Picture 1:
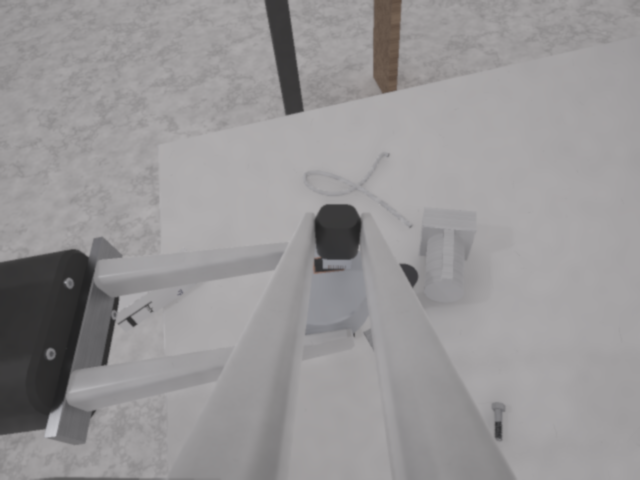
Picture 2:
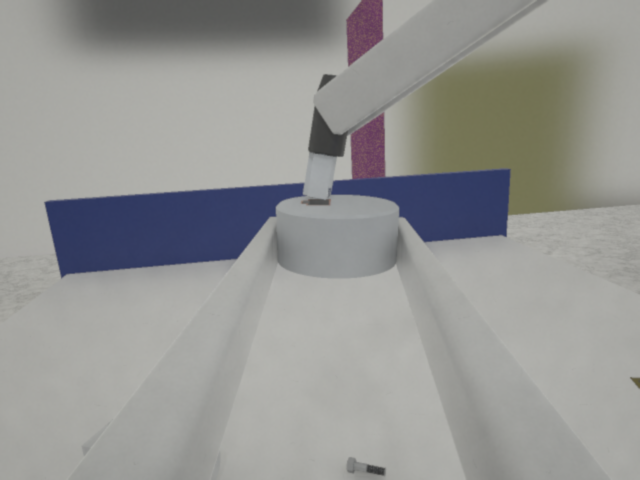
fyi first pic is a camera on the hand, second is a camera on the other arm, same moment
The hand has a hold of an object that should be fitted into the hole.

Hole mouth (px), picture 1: (328, 264)
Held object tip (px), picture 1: (337, 261)
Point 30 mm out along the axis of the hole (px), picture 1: (321, 222)
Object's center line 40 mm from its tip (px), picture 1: (337, 216)
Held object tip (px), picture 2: (319, 197)
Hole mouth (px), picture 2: (318, 202)
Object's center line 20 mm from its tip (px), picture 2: (328, 139)
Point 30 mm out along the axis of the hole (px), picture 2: (318, 111)
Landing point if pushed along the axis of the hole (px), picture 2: (319, 200)
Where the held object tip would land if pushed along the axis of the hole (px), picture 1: (337, 262)
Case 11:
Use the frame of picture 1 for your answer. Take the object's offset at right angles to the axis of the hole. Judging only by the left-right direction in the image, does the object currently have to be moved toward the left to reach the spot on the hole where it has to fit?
Yes
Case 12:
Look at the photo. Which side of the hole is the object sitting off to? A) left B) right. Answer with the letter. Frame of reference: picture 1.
B
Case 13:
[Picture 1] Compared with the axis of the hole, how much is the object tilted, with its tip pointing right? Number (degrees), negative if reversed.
-2.9
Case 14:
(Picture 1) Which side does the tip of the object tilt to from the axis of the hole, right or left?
Left
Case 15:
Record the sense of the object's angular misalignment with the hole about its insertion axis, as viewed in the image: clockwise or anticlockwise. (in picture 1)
clockwise
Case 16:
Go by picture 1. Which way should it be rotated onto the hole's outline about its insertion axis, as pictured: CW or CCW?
CCW
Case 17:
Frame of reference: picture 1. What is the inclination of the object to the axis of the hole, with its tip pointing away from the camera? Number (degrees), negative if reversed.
9.2
